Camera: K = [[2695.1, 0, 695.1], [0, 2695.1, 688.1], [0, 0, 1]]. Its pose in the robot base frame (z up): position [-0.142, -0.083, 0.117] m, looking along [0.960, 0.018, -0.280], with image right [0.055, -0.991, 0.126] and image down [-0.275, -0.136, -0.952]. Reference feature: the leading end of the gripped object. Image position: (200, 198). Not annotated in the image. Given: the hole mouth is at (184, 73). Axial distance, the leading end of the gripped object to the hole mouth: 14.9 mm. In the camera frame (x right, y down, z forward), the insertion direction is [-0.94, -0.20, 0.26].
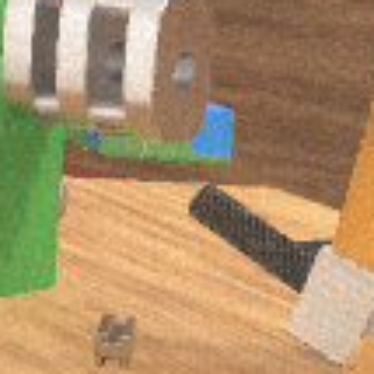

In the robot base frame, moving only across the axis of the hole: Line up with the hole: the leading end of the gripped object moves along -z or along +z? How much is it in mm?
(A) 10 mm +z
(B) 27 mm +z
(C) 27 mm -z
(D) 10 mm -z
B

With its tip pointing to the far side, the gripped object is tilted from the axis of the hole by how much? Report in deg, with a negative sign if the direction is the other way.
-2.5

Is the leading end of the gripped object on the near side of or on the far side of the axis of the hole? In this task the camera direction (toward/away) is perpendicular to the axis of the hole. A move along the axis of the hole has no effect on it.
Near side

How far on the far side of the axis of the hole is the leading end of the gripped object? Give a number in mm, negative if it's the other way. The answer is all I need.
-12

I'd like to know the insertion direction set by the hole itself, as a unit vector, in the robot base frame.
[0.26, 0.97, 0.00]

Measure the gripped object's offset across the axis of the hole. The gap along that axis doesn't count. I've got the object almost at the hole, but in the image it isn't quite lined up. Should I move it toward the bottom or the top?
top

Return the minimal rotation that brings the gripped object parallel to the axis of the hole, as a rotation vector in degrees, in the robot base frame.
[-24, 6, 1]

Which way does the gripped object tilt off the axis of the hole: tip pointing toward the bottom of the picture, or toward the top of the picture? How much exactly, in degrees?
Up, 24.5°

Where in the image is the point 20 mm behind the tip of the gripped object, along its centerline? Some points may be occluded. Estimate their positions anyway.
(265, 245)

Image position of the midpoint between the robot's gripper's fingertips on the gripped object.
(348, 343)

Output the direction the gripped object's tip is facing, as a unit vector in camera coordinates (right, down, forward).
[-0.80, -0.58, 0.13]

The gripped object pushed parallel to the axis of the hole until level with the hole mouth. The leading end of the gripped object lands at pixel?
(144, 188)
